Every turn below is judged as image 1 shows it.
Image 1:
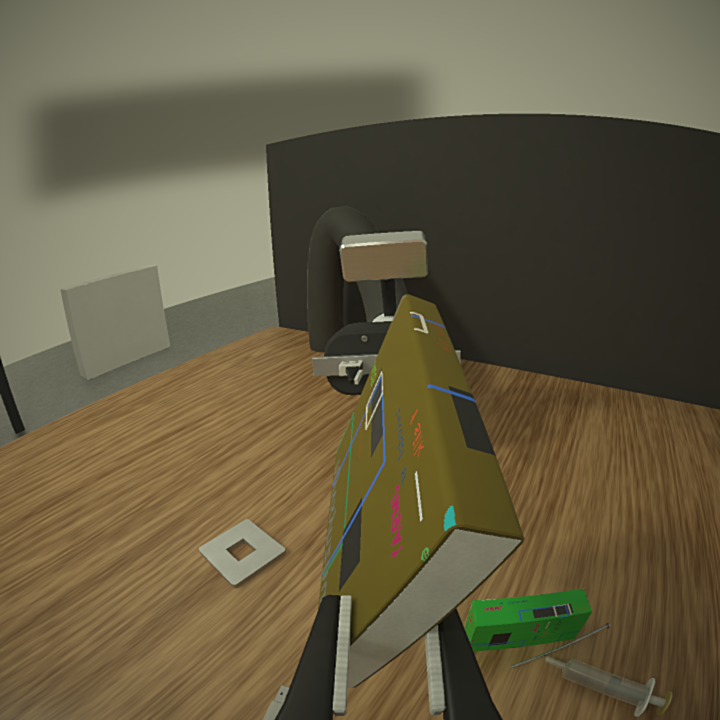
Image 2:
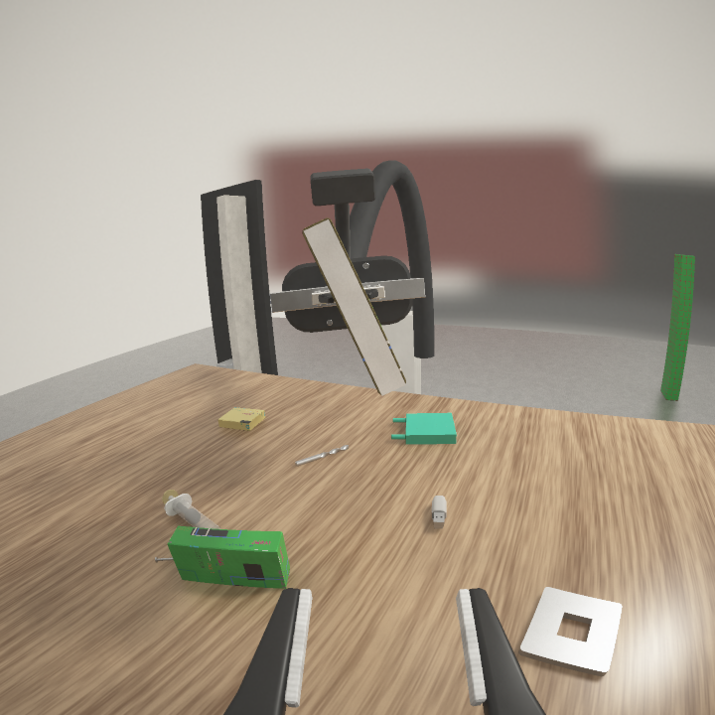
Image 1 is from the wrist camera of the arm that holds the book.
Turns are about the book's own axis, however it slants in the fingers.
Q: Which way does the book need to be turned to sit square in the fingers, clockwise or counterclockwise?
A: Counterclockwise
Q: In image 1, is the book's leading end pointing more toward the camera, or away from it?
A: Away
